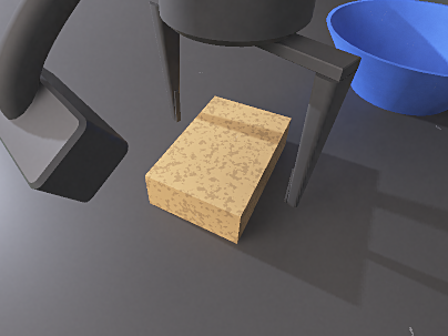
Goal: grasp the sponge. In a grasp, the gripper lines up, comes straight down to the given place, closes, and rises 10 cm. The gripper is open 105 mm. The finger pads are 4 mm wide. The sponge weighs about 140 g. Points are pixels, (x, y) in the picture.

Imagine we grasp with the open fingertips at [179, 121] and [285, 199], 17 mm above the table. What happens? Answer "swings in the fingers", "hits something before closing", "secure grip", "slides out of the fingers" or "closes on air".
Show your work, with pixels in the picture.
Way in: clear.
The fingers overlap it by 11 mm from their tips.
Width at the pads: 69 mm
Once gripped, the pads press on it about 20° from head-on.
Weight: about 140 g
Center of mass: [224, 158], 1 mm horizontally from the middle of where it's gripped
The pads can hold that.
Answer: secure grip
